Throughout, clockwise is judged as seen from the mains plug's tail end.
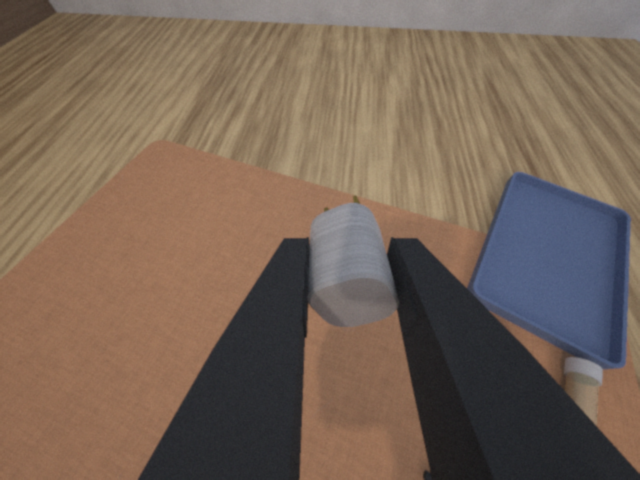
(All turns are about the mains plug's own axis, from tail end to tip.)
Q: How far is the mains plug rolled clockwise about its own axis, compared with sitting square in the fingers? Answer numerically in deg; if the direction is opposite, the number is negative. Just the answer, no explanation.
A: -27
